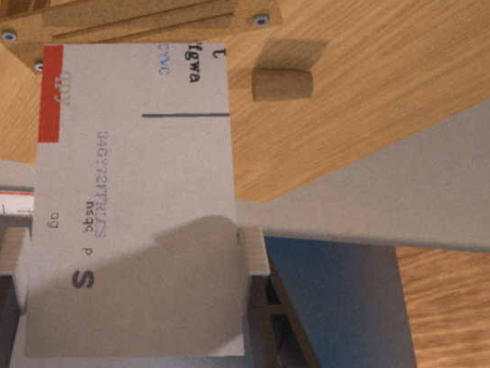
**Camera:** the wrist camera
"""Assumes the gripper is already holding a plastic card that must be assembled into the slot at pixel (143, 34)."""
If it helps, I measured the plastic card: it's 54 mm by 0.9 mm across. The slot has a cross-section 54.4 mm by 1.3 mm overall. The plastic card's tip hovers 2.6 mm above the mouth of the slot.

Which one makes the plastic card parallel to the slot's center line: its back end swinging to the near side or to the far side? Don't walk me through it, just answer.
near side
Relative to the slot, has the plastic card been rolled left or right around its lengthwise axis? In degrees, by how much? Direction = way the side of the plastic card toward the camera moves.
20.6 degrees right
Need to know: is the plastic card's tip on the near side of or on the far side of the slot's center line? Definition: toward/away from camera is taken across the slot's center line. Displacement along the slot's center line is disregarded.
far side
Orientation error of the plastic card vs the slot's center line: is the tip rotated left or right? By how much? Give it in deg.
1.0 degrees left
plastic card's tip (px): (134, 43)
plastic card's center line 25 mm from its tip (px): (134, 122)
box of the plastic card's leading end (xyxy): [48, 41, 220, 45]
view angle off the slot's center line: 55.8 degrees
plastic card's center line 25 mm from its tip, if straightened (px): (133, 119)
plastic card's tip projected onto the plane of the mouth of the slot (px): (134, 36)
